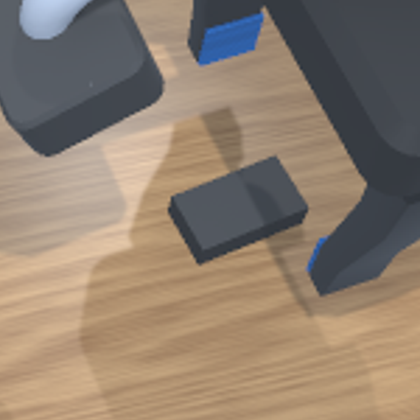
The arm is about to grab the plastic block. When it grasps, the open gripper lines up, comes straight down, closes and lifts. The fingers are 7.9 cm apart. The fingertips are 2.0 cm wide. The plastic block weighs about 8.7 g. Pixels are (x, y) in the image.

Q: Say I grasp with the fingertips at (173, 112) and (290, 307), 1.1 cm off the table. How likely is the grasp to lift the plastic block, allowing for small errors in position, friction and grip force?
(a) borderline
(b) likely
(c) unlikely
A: a
